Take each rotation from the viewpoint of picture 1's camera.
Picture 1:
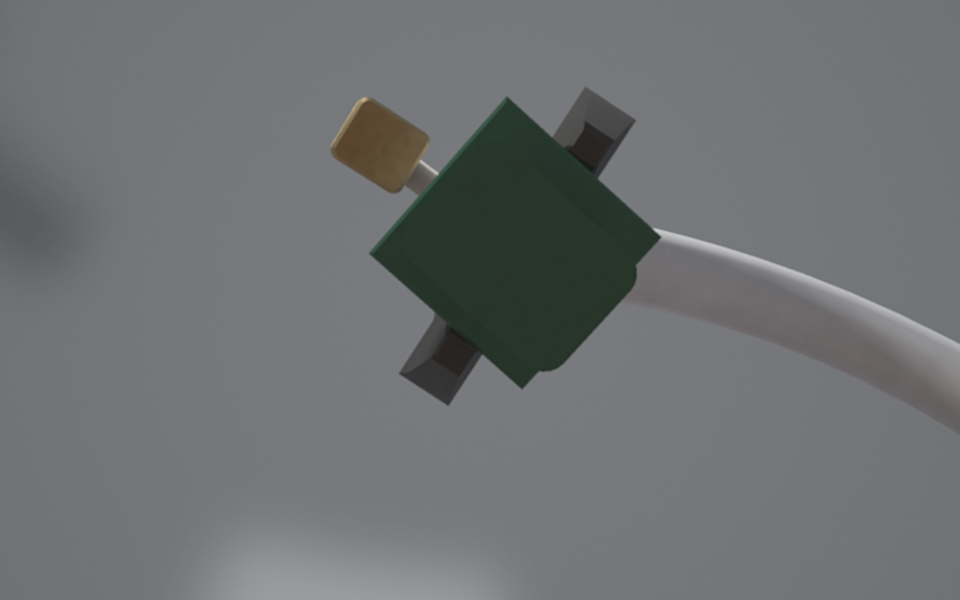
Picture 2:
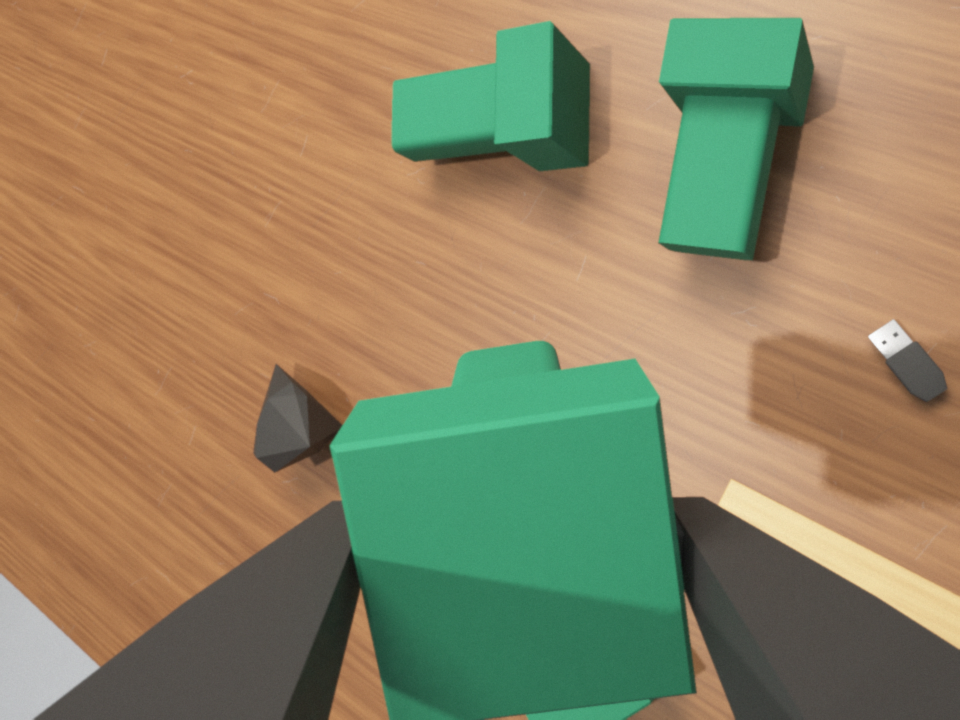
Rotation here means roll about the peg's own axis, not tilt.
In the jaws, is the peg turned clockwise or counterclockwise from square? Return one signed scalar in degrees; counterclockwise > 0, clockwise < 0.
-9
